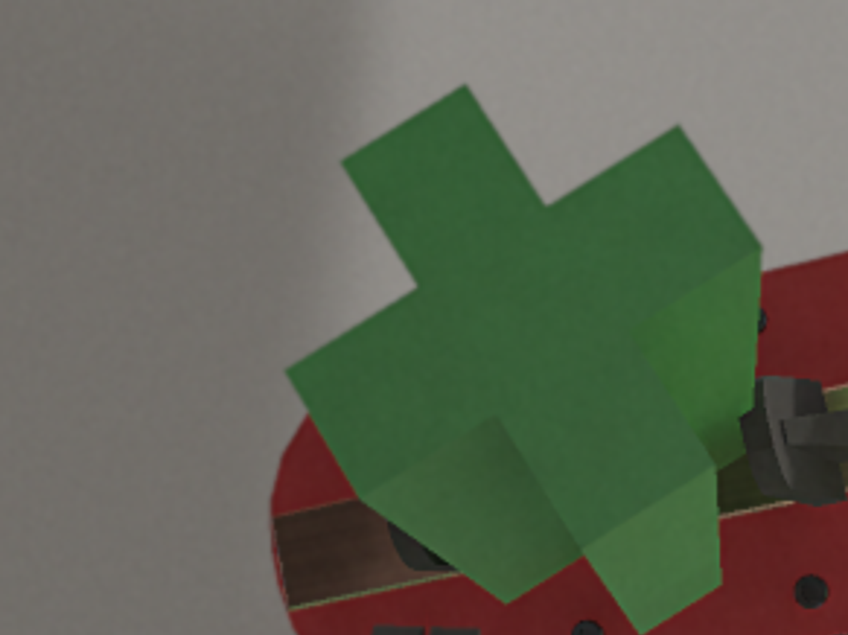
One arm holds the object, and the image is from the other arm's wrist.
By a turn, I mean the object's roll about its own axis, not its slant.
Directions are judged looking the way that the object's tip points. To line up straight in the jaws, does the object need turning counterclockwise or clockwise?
counterclockwise
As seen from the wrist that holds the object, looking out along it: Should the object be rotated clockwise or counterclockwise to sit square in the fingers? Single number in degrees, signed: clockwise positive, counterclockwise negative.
-22
